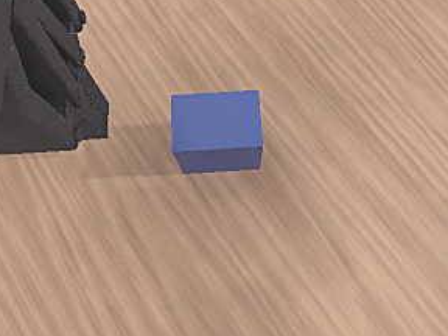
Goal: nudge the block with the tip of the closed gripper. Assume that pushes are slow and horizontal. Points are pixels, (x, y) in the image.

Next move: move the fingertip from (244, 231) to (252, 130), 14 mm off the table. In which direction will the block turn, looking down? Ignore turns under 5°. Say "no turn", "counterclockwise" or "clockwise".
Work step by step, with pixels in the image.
In the image, it goes mostly up.
The center of mass is at (218, 134).
The push's line passes right of the center of mass.
Pushing up, right of the center of mass, turns it counterclockwise.
Answer: counterclockwise
